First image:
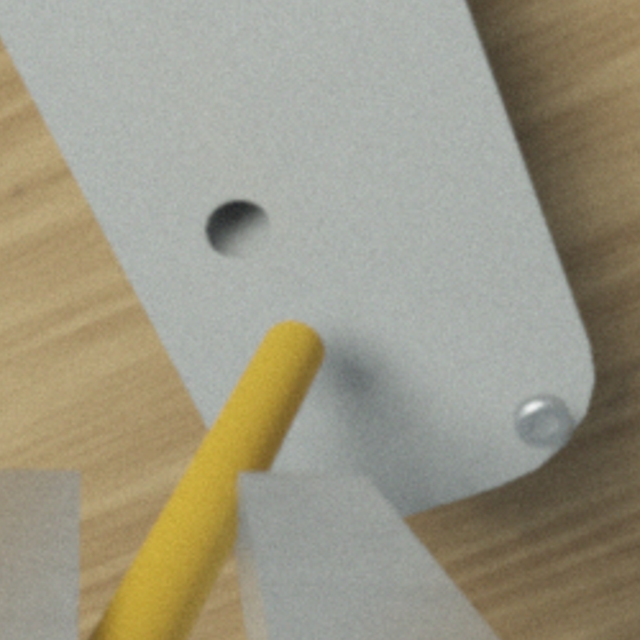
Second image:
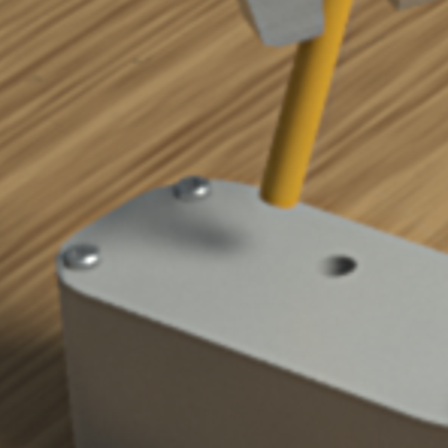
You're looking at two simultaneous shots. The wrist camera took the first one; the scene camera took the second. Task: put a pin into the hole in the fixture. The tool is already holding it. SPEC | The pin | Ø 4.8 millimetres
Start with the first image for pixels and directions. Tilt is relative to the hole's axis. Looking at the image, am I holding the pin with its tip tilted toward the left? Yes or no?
No
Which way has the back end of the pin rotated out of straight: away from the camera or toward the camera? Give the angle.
Toward the camera, 9°
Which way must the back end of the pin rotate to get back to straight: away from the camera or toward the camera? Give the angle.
Away from the camera, 9°
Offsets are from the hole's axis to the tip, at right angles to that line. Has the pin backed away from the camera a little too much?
Yes
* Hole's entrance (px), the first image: (238, 229)
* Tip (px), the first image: (293, 349)
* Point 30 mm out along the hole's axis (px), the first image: (253, 454)
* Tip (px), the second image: (277, 198)
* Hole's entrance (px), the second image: (335, 266)
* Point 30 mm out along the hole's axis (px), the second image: (318, 45)
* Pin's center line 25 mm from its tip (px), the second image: (326, 17)
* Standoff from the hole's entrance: 7.7 mm
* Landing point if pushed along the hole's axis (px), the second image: (282, 253)
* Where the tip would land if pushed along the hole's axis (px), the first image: (287, 299)
